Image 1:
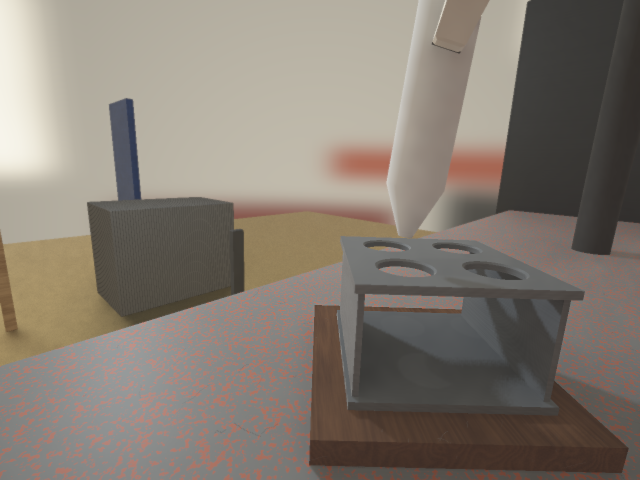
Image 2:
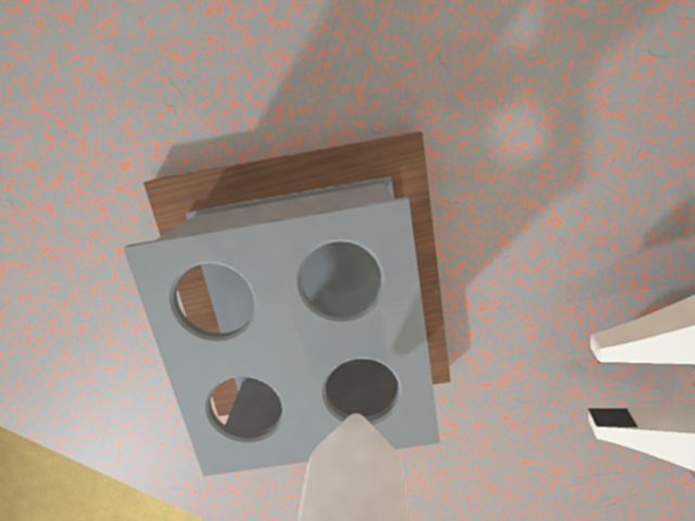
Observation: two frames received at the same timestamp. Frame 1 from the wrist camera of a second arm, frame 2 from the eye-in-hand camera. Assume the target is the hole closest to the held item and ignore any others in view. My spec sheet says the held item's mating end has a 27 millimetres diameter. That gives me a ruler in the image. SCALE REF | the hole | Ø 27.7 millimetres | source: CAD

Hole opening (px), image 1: [405, 267]
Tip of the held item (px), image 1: [405, 236]
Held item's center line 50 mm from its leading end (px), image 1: [425, 131]
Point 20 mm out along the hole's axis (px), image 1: [408, 227]
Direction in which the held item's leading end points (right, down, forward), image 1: [-0.14, 0.97, 0.19]
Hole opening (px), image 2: [362, 392]
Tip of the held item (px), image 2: [356, 422]
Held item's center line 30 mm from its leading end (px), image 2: [354, 489]
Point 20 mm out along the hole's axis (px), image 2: [364, 430]
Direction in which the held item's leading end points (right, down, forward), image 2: [0.03, -0.21, 0.98]
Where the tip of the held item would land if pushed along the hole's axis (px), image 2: [355, 395]
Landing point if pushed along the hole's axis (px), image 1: [402, 265]
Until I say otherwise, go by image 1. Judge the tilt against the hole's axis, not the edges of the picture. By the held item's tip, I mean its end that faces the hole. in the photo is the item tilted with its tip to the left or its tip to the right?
left
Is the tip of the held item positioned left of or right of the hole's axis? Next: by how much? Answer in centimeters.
Left, 0.13 cm
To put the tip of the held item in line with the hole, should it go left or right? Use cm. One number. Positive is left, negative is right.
-0.13
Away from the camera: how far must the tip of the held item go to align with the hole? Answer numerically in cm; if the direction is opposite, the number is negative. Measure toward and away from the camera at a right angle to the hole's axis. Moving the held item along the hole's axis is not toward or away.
-0.23
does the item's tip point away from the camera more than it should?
no
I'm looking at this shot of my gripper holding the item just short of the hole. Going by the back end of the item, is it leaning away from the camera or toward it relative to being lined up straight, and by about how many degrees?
Away from the camera, 3°
